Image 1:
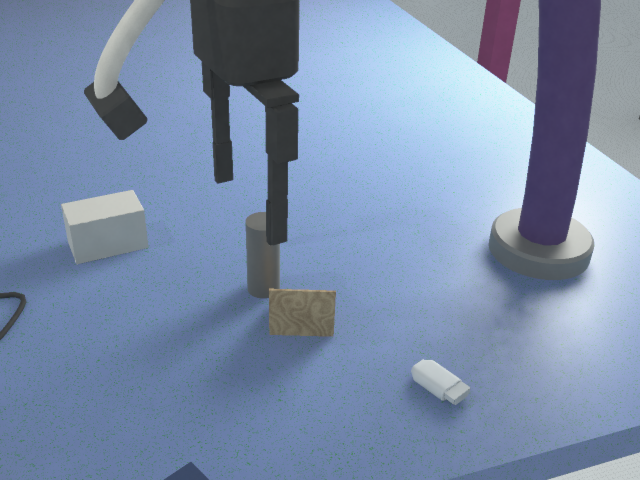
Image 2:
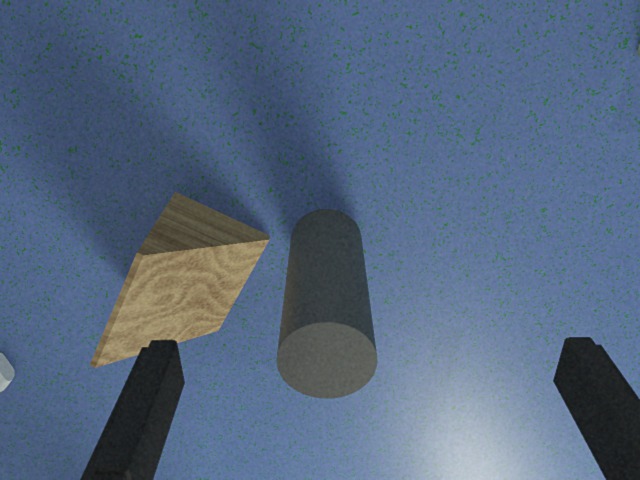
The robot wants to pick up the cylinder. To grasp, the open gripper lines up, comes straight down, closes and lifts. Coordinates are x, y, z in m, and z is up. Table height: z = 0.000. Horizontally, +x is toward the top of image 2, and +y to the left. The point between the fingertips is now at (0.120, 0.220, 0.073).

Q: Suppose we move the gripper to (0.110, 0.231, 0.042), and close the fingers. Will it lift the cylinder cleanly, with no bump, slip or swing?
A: Yes
